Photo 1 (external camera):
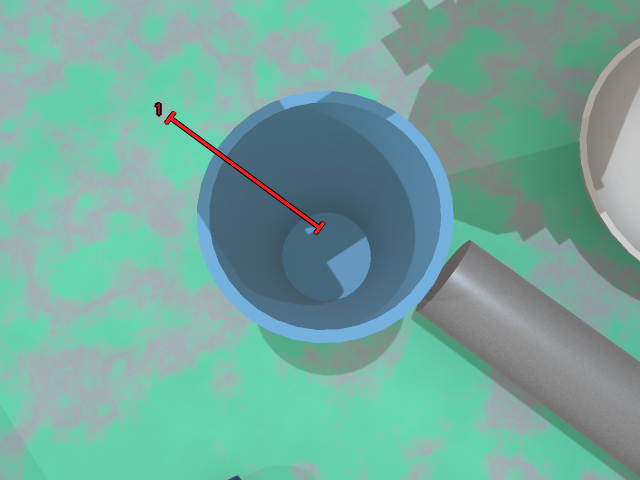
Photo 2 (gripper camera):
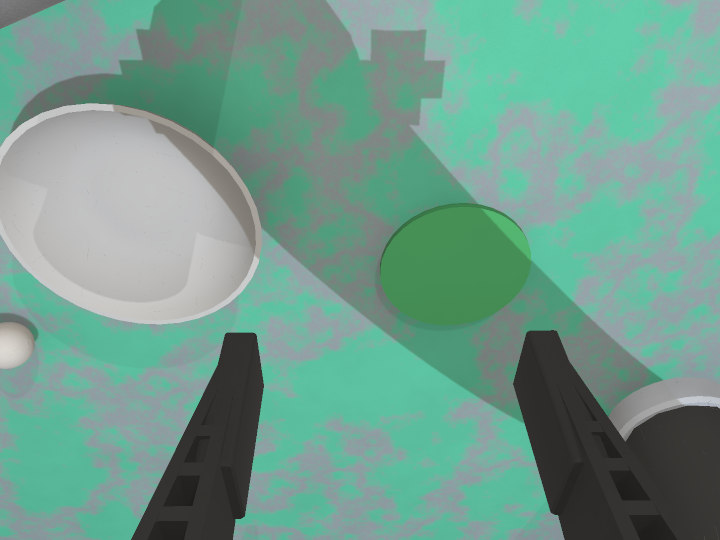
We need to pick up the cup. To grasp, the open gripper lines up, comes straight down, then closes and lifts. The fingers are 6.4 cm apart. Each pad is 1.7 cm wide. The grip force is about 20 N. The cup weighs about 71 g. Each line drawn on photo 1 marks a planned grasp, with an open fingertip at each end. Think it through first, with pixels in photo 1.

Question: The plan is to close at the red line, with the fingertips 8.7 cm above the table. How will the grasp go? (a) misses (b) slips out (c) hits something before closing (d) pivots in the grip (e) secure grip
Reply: Open fingertips: (170, 117) and (319, 227)
Way in: clear.
The fingers overlap it by 2.5 cm from their tips.
Width at the pads: 0.7 cm
Once gripped, the pads press on it about 10° from head-on.
Weight: about 71 g
Center of mass: (325, 241), 3.3 cm horizontally from the middle of where it's gripped
The pads can hold that.
Answer: e
